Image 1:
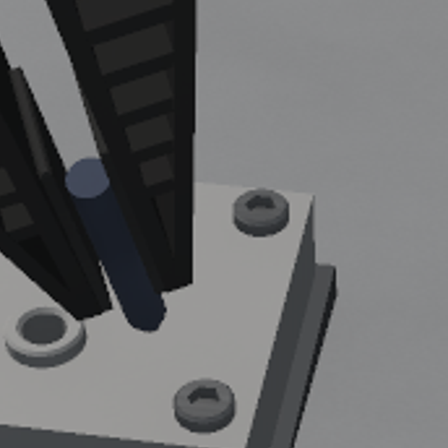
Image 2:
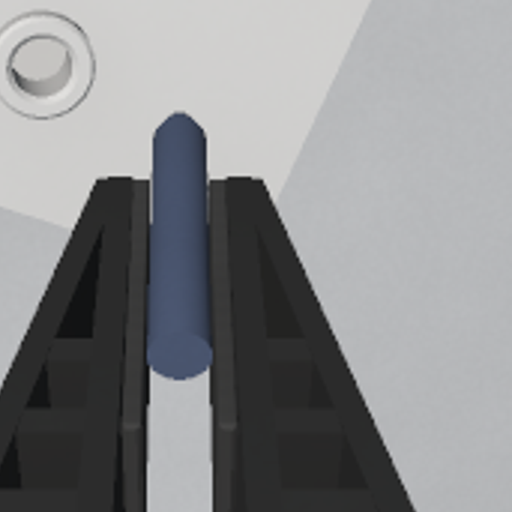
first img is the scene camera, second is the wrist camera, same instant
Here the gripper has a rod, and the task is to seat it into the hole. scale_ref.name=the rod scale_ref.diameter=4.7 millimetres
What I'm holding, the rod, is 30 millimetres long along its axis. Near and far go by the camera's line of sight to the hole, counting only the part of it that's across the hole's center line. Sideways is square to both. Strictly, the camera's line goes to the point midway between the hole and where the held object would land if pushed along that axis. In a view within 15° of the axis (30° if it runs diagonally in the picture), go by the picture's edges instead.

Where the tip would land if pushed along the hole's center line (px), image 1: [152, 336]
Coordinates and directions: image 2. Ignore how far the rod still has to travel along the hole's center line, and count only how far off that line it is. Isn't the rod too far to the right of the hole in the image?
Yes
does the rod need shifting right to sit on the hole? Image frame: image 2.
no
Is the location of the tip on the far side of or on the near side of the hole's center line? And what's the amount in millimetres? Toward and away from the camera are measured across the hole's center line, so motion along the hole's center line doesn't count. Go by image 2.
9.2 mm to the far side
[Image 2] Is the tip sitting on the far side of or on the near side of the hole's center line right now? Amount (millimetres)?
9.2 mm to the far side
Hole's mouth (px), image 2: [43, 69]
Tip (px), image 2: [179, 122]
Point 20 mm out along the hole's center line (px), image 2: [67, 142]
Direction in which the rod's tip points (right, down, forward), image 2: [0.00, -0.62, 0.78]
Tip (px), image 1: [150, 324]
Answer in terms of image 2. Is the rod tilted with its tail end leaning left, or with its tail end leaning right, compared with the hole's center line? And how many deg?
16° left
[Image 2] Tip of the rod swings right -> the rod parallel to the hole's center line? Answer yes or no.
No
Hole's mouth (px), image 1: [43, 325]
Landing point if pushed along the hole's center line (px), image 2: [175, 115]
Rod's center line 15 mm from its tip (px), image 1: [121, 254]
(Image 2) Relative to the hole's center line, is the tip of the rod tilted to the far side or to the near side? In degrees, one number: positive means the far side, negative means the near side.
-11
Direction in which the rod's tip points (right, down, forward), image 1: [0.12, 0.33, 0.93]
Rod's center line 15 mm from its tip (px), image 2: [179, 227]
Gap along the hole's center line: 1.9 mm
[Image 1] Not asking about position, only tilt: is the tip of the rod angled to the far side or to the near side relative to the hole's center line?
Far side
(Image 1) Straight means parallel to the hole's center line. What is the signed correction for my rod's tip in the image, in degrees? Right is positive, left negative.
-9°
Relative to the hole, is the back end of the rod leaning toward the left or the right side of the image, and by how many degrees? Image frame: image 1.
Toward the left side, 9 degrees
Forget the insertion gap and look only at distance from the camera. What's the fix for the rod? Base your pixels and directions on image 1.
Move it away from the camera.
